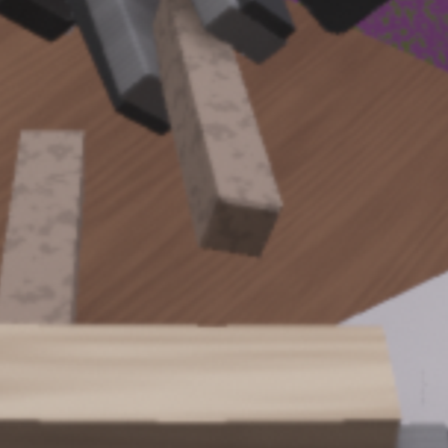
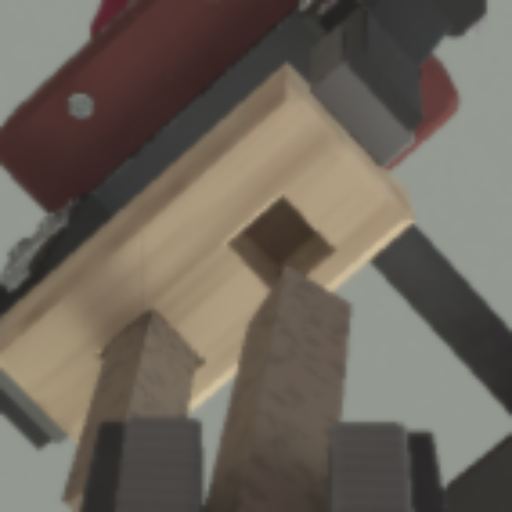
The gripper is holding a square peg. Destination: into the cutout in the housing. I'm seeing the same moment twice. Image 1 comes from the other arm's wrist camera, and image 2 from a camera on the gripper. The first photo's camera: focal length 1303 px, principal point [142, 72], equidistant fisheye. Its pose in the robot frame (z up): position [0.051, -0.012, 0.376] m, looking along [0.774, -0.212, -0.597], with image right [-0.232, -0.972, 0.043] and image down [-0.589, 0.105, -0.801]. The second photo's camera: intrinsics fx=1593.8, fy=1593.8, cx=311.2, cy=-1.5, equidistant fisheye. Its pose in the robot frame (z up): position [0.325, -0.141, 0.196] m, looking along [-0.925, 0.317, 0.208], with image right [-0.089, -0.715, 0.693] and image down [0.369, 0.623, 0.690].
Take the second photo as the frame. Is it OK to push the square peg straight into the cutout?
No. Tilt the square peg's tail end 4 degrees to the right and 4 degrees nearer to the camera, pivoting on its tip. Twist it 16 degrees clockwise, as seen from its tail end. Move the square peg 2.4 mm to the left. Then push it straight in.
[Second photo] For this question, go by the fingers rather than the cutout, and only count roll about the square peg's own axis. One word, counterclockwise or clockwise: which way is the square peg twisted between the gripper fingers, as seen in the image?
clockwise
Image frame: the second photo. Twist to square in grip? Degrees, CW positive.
-29°
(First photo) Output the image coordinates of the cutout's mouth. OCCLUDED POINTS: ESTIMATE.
[237, 379]
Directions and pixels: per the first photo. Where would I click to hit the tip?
[240, 229]
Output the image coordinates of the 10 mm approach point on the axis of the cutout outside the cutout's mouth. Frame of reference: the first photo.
[233, 322]
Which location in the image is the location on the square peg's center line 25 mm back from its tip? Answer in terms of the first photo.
[212, 125]
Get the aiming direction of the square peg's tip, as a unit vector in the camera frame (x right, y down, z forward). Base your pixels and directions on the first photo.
[0.10, 0.52, -0.85]
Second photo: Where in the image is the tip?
[299, 312]
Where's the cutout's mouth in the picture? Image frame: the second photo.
[279, 246]
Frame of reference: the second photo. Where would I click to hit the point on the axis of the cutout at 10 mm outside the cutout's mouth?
[279, 269]
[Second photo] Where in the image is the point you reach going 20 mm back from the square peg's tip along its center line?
[287, 387]
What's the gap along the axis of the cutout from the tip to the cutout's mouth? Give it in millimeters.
26.5 mm
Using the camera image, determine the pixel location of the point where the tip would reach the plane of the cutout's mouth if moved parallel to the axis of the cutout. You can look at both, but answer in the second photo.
[297, 246]
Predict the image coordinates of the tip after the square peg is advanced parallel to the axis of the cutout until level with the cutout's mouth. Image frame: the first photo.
[254, 370]
